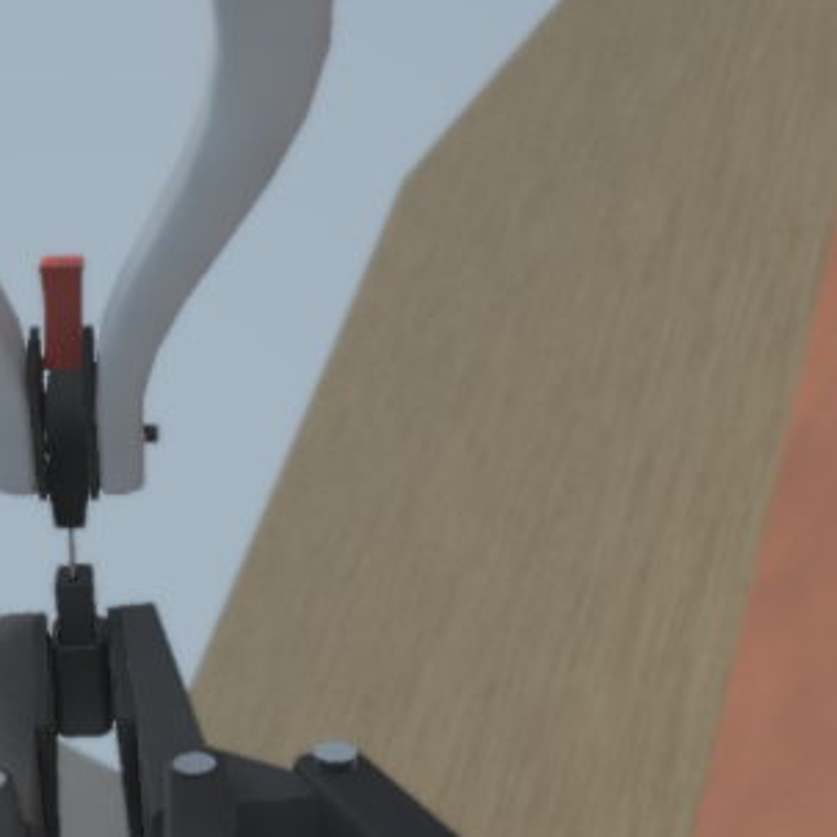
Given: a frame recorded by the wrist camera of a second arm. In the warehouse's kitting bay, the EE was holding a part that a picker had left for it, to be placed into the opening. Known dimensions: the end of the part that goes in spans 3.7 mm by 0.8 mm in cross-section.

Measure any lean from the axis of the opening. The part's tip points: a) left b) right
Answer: a
